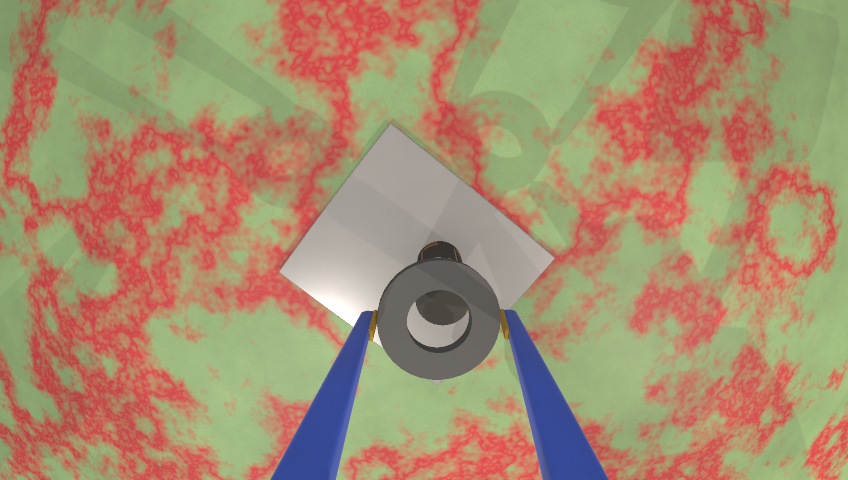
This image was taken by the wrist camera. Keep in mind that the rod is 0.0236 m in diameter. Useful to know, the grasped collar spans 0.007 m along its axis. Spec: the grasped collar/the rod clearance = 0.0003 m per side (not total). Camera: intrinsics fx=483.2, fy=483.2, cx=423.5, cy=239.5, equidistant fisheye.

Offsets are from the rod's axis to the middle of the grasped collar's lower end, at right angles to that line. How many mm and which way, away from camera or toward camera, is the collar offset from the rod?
2 mm toward the camera.
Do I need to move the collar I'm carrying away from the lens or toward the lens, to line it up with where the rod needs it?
I need to move it away from the lens.
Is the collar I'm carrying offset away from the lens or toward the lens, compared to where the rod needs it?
It's offset toward the lens.
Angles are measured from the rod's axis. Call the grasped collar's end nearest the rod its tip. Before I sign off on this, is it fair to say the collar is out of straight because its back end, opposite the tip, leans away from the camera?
No
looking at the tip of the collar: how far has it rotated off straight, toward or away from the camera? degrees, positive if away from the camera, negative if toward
+9°
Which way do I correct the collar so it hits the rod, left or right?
right
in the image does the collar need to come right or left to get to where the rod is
right
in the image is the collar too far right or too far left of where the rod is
too far left
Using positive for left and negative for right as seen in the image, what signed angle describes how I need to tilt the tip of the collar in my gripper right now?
-5°
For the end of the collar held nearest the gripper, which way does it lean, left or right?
right
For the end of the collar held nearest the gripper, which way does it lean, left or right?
right
